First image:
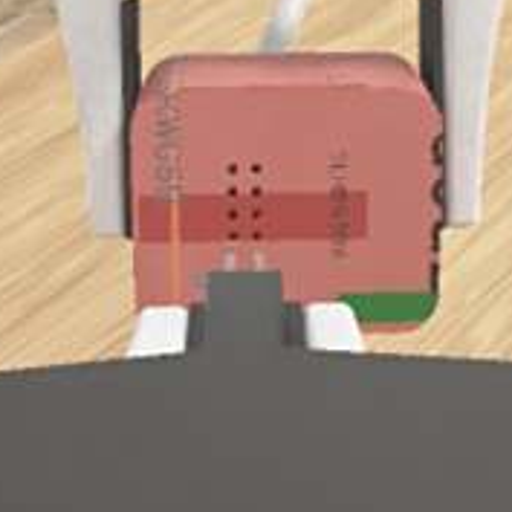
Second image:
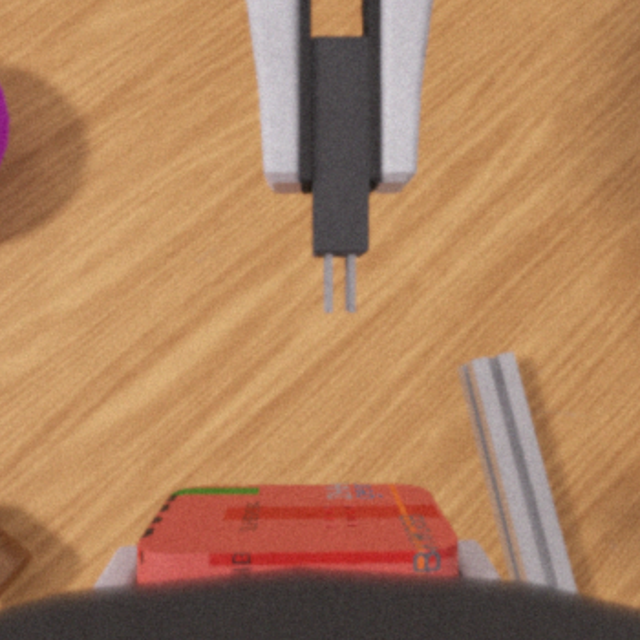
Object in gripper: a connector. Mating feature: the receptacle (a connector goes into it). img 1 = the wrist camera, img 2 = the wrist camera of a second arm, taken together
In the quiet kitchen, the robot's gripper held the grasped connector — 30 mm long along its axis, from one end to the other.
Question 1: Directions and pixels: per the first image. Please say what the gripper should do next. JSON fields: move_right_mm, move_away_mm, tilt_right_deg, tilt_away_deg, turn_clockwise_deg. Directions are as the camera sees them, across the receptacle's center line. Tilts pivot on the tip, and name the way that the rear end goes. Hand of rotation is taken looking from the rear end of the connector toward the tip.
{"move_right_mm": 0.0, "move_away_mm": 0.0, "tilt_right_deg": 0, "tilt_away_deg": 0, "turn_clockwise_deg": 0}
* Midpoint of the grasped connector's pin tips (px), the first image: [245, 298]
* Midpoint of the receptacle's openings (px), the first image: [244, 203]
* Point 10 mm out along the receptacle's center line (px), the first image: [244, 239]
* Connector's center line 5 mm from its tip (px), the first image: [245, 324]
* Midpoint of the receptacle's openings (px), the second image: [340, 515]
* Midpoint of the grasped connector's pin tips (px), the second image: [339, 311]
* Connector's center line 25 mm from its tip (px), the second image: [338, 93]
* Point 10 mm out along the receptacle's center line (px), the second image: [339, 429]
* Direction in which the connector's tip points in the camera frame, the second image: [0.00, 1.00, 0.02]
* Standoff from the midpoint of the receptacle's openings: 24 mm
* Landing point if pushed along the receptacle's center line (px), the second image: [339, 515]
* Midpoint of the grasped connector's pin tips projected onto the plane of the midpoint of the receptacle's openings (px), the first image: [244, 204]
